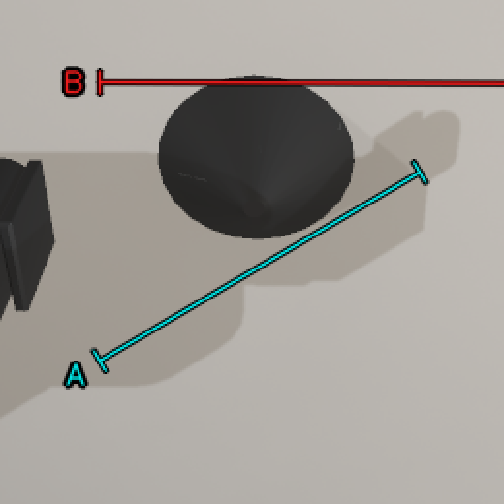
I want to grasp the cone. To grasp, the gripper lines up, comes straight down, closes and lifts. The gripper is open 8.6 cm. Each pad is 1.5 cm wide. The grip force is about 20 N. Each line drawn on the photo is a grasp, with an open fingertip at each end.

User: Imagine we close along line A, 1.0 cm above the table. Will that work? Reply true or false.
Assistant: false
